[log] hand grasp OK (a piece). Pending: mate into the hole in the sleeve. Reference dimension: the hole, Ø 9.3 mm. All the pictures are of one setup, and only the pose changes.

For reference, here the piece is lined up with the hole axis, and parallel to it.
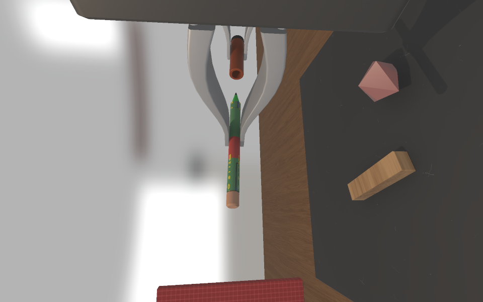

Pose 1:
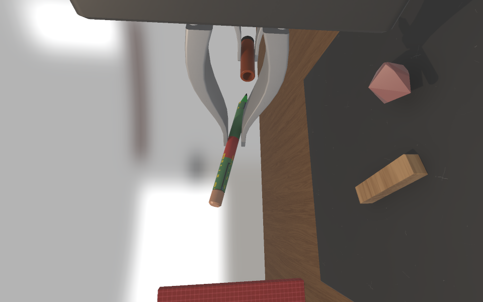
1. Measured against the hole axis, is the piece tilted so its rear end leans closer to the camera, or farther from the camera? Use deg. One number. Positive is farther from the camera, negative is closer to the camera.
0
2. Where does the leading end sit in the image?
(246, 93)
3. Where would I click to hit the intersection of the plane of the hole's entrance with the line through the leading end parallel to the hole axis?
(246, 79)
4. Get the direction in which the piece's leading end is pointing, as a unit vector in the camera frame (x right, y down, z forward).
[0.22, -0.84, 0.50]
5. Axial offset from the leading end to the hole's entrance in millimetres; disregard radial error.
18 mm

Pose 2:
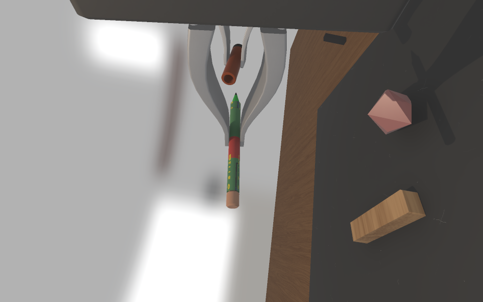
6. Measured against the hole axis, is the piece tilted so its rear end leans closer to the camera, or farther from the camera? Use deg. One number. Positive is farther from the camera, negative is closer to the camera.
4
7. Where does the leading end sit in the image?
(235, 93)
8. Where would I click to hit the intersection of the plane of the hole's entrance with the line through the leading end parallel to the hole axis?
(238, 84)
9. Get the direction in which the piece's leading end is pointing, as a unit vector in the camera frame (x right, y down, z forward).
[0.01, -0.86, 0.51]
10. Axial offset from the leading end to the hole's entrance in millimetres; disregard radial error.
13 mm

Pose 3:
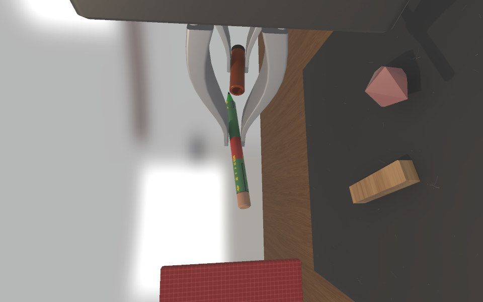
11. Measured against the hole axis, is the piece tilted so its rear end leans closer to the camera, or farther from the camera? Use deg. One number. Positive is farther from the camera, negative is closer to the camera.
-3
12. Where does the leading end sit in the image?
(228, 92)
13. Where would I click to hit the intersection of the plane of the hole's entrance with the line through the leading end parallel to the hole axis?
(228, 90)
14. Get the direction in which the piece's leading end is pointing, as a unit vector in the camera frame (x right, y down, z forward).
[-0.13, -0.87, 0.48]
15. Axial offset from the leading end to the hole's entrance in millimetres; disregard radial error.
2 mm

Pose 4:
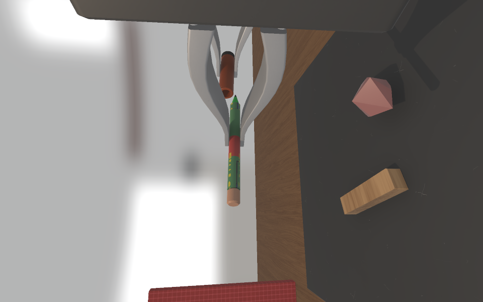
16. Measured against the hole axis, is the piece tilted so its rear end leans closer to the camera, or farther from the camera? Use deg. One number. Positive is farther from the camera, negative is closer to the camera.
-4
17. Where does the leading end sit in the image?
(235, 95)
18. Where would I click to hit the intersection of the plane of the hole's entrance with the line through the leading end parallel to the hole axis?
(235, 94)
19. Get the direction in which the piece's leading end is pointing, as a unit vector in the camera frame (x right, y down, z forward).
[0.00, -0.82, 0.57]
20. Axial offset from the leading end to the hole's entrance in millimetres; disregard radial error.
1 mm

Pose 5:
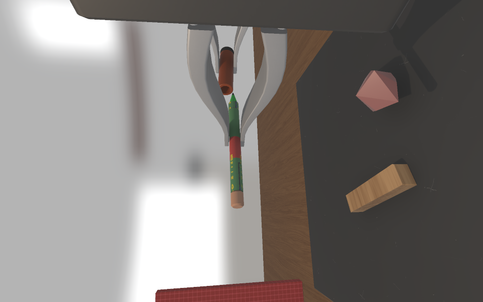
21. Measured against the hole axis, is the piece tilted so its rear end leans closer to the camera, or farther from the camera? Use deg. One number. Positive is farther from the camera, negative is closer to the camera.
0
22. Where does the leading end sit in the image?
(232, 93)
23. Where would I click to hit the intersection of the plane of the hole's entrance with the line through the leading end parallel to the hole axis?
(232, 92)
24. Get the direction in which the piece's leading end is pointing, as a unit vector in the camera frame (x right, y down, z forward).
[-0.05, -0.86, 0.52]
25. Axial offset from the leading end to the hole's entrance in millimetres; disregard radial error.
0 mm

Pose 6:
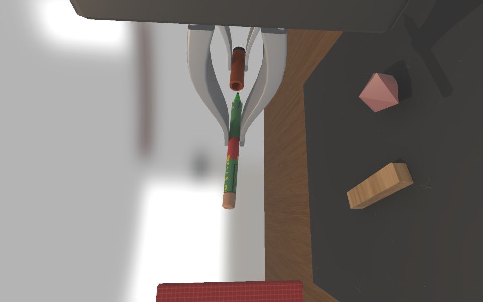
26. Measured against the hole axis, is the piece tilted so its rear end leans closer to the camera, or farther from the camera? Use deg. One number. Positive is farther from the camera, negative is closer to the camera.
2
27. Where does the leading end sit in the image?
(238, 92)
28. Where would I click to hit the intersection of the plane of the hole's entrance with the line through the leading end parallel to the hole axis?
(239, 76)
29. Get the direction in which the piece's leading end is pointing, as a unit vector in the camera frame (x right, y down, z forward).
[0.05, -0.87, 0.49]
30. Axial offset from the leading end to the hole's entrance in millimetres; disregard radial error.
19 mm

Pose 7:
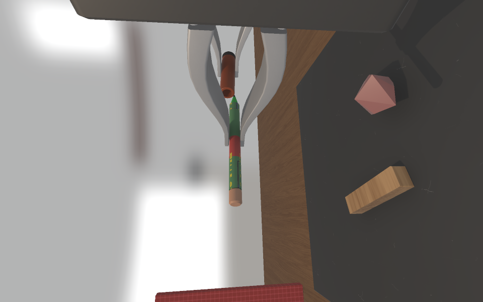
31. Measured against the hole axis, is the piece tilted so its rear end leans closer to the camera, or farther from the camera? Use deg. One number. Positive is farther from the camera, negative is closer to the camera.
-3
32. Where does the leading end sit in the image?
(234, 95)
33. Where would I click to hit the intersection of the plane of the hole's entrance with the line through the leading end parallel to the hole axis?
(234, 93)
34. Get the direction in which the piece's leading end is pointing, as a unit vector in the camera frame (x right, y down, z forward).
[-0.03, -0.82, 0.57]
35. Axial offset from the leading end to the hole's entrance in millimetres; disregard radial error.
3 mm
